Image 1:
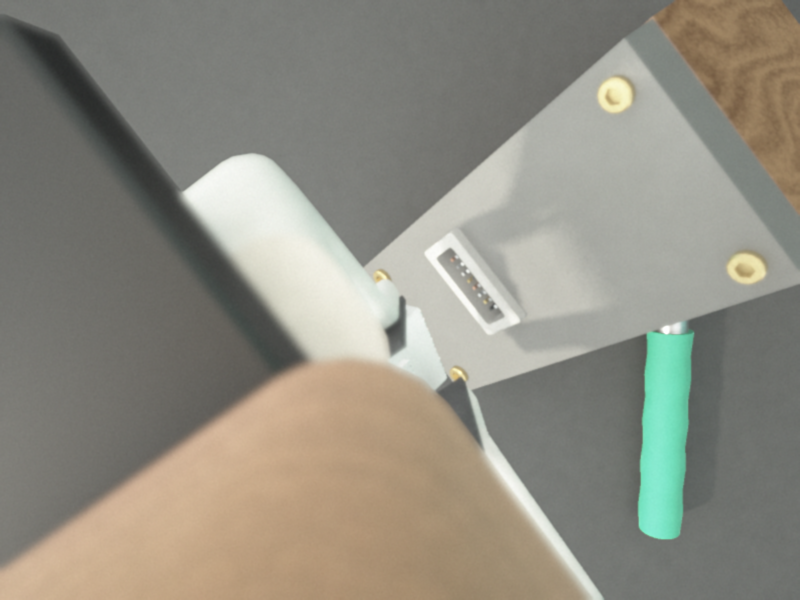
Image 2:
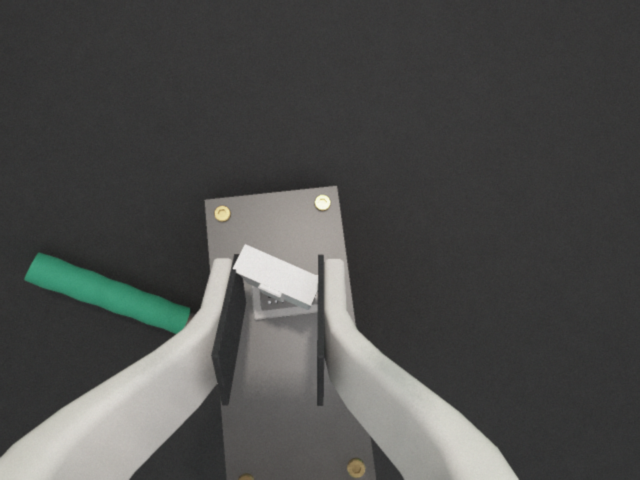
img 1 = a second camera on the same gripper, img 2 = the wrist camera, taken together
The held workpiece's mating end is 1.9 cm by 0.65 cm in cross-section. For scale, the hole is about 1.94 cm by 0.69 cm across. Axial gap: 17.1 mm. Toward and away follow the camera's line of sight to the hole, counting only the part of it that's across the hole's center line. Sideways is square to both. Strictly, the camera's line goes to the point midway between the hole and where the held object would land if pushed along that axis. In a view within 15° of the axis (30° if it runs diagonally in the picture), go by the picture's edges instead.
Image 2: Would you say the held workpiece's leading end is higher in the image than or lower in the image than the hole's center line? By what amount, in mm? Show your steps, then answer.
Leading end at [282, 286], hole at [291, 296]
Gap along the axis ≈ 17.1 mm
Pushed straight in, it lands at [284, 291]
Its miss has a component of 5.0 px up in the image
Scale that way ≈ 3.24 px/mm
Offset = 5.0 / 3.24 = 1.5 mm
Final answer: higher, 1.5 mm

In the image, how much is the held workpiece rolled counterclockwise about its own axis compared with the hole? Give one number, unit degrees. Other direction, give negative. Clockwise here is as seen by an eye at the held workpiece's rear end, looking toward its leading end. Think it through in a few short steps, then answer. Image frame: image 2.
Across its leading end, its midline runs from [277, 296] to [287, 275]
Matched to the hole, that would run from [283, 297] to [281, 274]
So it's rolled about 31° clockwise
Final answer: -31

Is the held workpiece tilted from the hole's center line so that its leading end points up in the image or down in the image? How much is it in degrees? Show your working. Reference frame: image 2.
Leading end at [282, 286]
10 mm back along its center line: [279, 279]
If it were straight, that would be at [280, 282]
The difference has a component of 2.8 px up in the image
At about 3.95 px/mm, that's 2.8 / 3.95 = 0.7 mm
Its rear end leans asin(0.7 / 10) = 4° that way, so its leading end points down in the image
Final answer: down, 4°

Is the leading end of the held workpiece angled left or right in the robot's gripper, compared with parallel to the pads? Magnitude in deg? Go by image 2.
left, 1°

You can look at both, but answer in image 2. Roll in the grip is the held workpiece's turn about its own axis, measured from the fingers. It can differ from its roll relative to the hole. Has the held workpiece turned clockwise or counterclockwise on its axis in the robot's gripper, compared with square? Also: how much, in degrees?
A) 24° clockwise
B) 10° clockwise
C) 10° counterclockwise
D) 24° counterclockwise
A
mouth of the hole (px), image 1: [469, 286]
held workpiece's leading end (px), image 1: [423, 340]
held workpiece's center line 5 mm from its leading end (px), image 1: [407, 355]
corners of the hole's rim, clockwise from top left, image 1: [434, 258], [450, 246], [506, 316], [487, 325]
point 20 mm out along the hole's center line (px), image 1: [412, 339]
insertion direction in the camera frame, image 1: [0.64, -0.54, 0.54]
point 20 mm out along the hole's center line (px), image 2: [289, 290]
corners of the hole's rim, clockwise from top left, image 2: [259, 288], [321, 281], [323, 303], [261, 311]
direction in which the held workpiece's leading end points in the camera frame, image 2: [-0.01, 0.26, 0.97]
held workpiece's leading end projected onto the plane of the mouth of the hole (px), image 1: [470, 296]

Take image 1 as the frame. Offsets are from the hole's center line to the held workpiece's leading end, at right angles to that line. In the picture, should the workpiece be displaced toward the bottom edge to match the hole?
No
